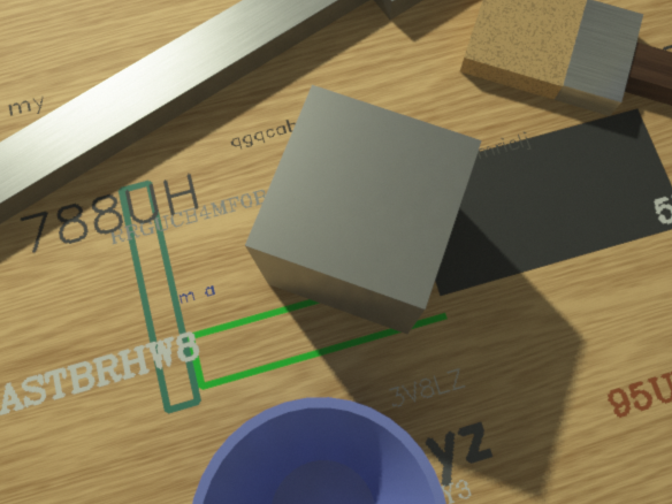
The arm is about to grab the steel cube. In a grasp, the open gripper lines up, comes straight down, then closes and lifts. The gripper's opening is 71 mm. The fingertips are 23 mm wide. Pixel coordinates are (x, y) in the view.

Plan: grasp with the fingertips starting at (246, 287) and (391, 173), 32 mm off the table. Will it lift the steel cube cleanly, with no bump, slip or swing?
No
